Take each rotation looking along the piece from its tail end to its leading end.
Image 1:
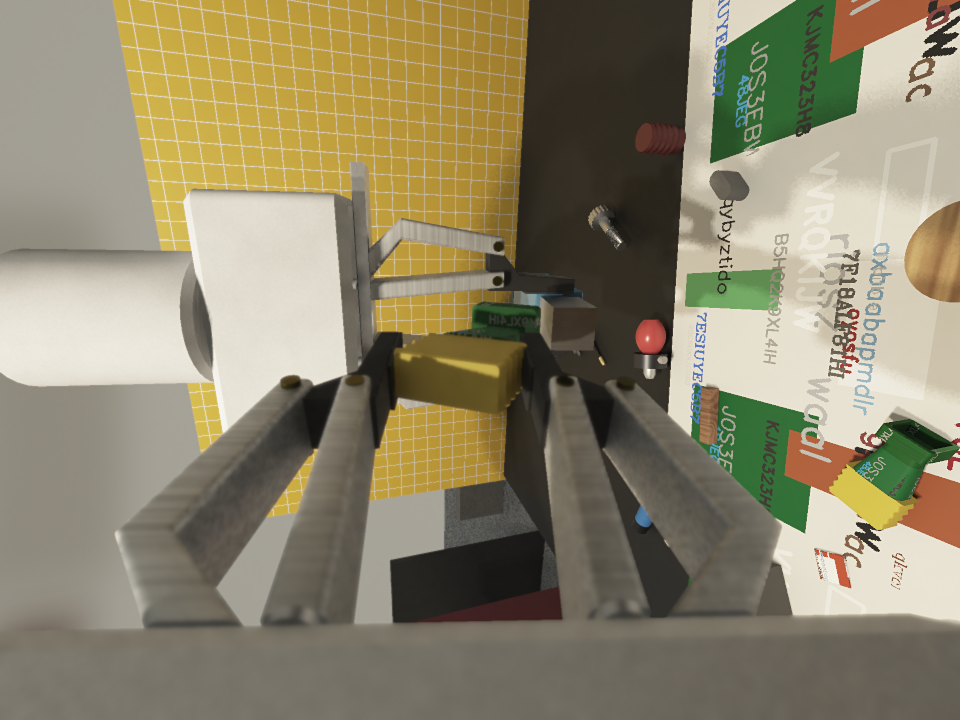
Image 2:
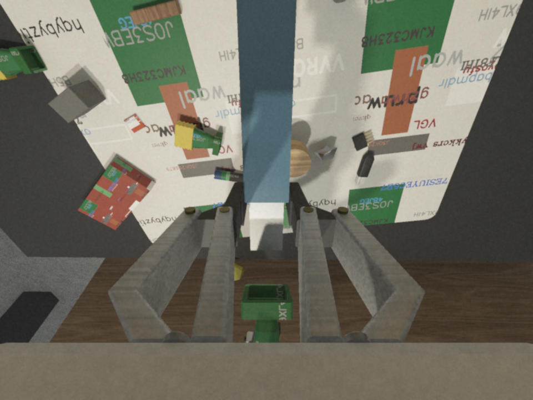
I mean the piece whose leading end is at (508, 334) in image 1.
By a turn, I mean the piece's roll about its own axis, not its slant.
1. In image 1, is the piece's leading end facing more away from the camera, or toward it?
away
